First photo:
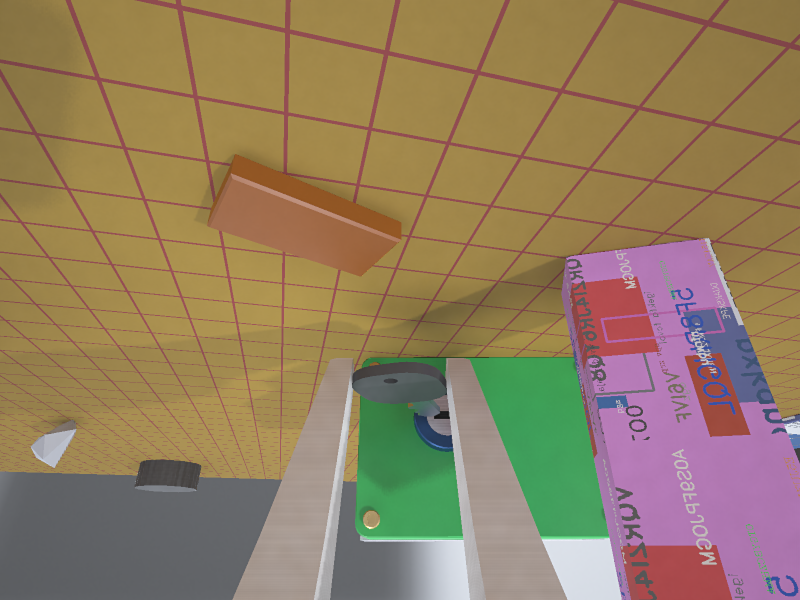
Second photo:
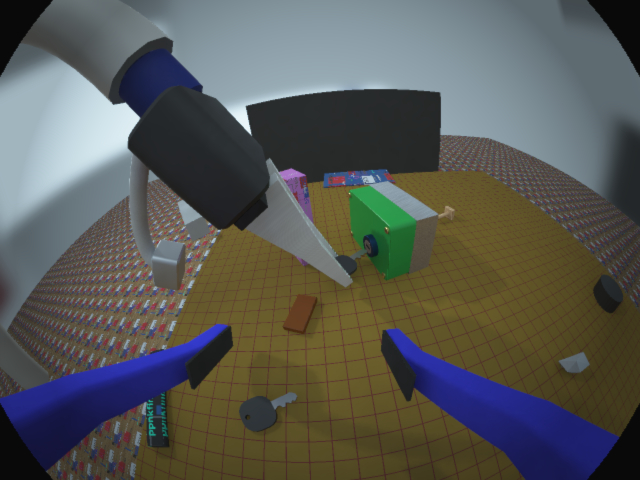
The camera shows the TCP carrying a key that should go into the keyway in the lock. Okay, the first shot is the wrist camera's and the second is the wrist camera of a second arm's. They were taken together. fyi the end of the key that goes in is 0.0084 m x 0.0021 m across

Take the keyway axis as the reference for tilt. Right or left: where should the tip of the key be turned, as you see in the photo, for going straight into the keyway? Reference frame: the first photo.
left
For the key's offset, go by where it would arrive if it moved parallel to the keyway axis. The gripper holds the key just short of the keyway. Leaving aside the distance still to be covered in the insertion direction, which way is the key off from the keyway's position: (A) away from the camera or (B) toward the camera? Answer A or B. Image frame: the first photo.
B
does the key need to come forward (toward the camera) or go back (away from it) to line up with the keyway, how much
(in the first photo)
back, 2.6 mm
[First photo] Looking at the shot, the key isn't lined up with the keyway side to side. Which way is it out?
Left
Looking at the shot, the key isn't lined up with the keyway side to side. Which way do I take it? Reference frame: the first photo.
Right
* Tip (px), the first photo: [430, 413]
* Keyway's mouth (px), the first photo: [446, 414]
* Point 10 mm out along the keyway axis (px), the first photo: [449, 407]
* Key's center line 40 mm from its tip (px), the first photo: [389, 374]
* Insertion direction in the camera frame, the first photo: [0.00, 0.48, 0.88]
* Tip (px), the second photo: [366, 250]
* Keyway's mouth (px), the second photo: [367, 246]
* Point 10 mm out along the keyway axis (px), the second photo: [358, 249]
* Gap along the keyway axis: 4.8 mm
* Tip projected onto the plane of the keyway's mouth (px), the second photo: [370, 249]
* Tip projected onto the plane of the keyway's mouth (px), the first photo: [429, 416]
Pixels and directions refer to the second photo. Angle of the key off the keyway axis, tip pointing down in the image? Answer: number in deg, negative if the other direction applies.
-13
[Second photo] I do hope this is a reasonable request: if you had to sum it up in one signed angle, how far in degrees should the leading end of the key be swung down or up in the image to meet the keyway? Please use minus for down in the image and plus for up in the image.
-13°
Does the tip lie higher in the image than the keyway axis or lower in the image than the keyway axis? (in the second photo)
Lower
